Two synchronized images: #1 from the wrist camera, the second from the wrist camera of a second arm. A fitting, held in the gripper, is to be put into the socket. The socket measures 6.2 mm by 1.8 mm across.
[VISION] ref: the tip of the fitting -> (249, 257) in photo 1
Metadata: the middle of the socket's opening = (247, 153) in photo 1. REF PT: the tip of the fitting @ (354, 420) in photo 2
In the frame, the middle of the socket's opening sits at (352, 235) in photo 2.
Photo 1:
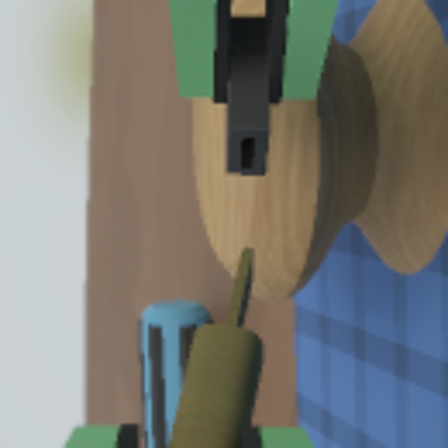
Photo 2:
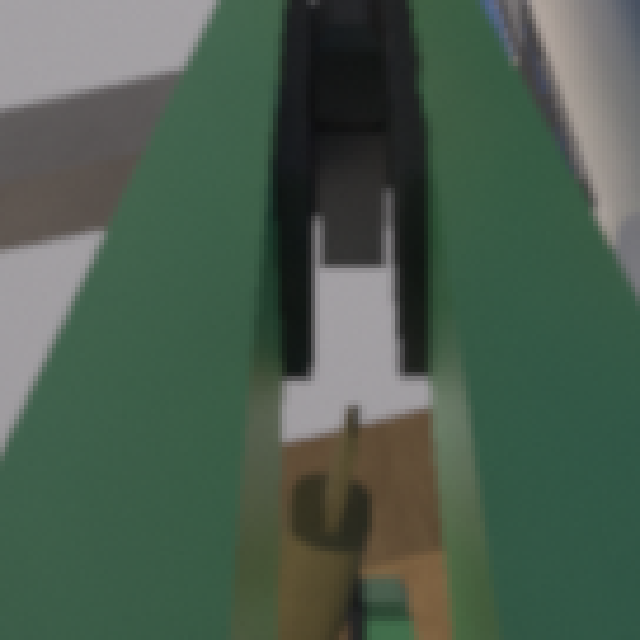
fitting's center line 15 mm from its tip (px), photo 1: (226, 359)
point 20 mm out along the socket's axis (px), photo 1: (250, 272)
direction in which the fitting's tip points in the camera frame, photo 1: [0.16, -0.77, 0.62]
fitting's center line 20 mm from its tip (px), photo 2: (320, 551)
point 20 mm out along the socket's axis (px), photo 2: (356, 395)
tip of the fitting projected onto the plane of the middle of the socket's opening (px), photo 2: (349, 258)
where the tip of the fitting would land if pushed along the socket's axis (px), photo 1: (246, 137)
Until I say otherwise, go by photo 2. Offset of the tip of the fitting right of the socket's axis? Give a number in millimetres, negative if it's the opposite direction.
0
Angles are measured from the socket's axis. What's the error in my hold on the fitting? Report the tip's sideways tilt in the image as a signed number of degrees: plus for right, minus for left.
11°
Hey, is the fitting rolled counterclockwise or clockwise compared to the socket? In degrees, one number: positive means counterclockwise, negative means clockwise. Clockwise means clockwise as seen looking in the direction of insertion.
4
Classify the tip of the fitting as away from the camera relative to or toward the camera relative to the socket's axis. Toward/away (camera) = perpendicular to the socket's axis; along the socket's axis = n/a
toward
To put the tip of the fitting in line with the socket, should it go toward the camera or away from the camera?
away
